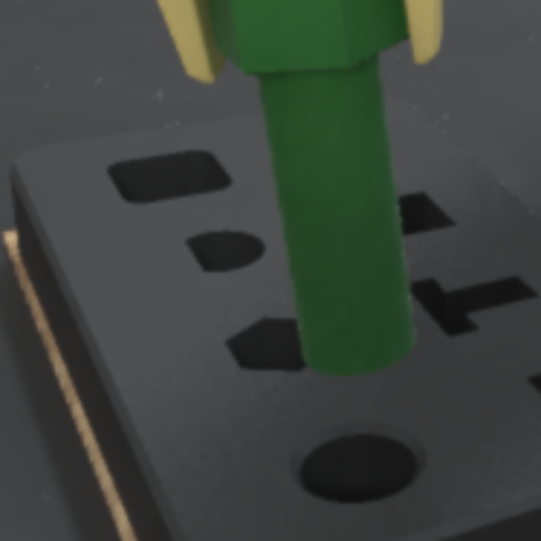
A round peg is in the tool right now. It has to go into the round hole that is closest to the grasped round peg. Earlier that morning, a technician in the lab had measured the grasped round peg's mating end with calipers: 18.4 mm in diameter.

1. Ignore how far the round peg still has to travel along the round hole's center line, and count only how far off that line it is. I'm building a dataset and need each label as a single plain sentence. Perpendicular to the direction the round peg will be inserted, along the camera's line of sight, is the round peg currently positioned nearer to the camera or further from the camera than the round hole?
It is positioned further from the camera.
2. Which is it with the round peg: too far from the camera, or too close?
Too far from the camera, 2 mm.
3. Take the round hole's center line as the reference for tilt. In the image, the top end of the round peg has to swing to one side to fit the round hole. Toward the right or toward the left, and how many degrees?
Toward the right, 7°
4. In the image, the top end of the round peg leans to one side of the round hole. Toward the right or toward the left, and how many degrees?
Toward the left, 7°
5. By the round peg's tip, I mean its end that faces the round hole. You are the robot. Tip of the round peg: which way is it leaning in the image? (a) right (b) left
a
